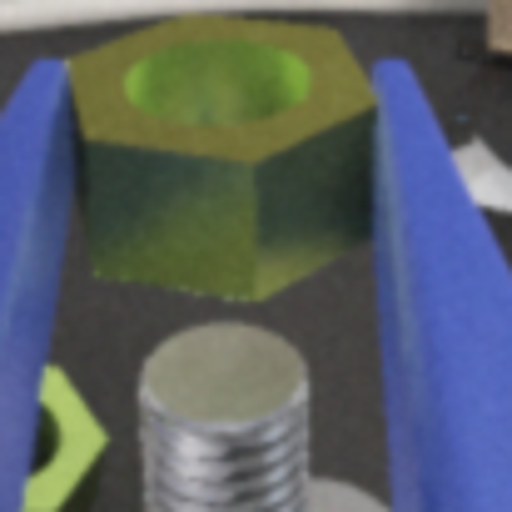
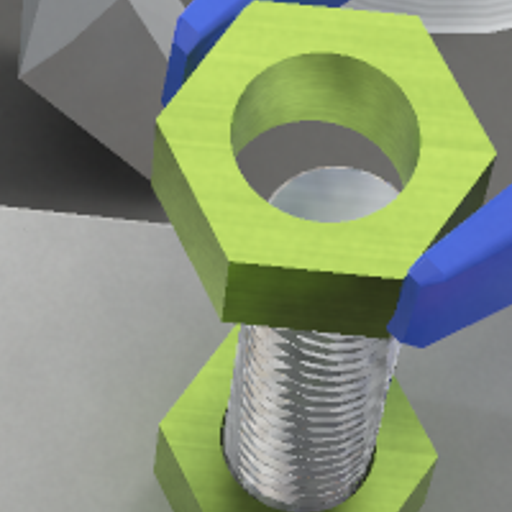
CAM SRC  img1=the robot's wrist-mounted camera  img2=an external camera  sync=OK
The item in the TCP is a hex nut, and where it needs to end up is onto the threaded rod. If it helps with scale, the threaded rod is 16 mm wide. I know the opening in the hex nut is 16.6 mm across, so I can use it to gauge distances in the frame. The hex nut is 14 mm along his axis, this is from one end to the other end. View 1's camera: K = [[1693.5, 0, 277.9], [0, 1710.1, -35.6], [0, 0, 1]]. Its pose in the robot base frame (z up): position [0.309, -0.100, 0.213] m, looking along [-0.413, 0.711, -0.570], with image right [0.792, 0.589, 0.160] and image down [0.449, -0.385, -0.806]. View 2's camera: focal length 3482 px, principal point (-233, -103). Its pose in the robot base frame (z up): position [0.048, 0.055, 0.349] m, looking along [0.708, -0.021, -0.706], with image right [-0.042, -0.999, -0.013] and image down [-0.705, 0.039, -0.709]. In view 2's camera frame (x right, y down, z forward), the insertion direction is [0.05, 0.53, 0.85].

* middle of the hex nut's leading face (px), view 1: (222, 213)
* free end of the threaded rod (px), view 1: (224, 372)
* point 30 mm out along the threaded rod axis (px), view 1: (219, 87)
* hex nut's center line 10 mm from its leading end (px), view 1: (219, 116)
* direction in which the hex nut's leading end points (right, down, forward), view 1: [0.01, 0.92, 0.40]
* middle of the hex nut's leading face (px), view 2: (314, 202)
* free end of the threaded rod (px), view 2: (340, 236)
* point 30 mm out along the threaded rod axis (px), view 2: (372, 84)
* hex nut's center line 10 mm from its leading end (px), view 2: (322, 154)
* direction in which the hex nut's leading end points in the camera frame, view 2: [0.06, 0.50, 0.86]
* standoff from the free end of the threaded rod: 13.9 mm
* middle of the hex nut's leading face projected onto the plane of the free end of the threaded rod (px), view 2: (301, 268)
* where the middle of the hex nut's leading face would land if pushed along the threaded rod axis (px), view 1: (224, 337)
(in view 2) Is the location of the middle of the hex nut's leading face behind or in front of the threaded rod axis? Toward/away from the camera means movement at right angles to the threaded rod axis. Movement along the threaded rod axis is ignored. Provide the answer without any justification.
in front
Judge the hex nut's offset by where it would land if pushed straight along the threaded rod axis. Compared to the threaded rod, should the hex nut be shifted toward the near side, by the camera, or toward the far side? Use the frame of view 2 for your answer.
Toward the far side, 4.2 mm.
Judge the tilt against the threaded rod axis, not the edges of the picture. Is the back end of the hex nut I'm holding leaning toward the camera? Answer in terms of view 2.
Yes.
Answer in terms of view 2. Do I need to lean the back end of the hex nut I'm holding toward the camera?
No.
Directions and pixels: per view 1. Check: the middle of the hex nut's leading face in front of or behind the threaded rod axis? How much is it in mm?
5.1 mm behind
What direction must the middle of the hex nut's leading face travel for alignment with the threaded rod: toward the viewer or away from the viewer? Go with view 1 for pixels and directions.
toward
